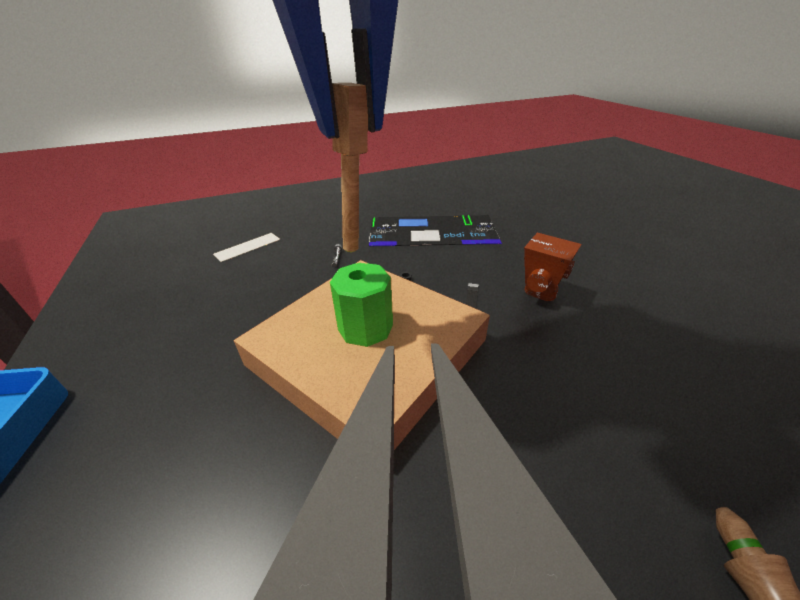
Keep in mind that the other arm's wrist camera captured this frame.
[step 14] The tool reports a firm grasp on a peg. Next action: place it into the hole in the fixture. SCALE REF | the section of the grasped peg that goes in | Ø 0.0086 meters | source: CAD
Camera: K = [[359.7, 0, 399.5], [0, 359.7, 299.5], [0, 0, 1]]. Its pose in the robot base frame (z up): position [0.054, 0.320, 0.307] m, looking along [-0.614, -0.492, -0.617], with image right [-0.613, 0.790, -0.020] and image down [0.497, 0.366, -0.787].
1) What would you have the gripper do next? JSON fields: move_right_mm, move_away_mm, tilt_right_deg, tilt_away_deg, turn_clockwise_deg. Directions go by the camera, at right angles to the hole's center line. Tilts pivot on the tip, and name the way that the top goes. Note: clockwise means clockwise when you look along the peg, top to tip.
{"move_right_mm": 2.0, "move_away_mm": 2.0, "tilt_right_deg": -6, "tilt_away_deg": -1, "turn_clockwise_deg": 0}
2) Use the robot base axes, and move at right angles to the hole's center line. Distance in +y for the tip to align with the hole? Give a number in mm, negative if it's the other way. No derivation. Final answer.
-0.1
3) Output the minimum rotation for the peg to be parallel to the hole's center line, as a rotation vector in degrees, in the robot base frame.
[3, 5, 0]
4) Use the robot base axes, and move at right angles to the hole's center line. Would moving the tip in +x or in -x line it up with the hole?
-x
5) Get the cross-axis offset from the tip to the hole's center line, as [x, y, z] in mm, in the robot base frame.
[-2.8, -0.1, 0.0]
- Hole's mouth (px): x=357, y=275
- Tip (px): x=350, y=249
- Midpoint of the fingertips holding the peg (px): x=350, y=132
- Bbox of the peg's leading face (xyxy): [345, 247, 356, 252]
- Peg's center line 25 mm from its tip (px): x=350, y=206
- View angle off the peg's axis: 62 degrees
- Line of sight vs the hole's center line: 56 degrees
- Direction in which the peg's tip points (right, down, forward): [-0.07, 0.81, 0.58]
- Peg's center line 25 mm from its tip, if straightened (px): x=345, y=206
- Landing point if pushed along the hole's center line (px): x=354, y=277
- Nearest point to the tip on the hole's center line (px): x=354, y=247
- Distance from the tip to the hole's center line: 2.8 mm
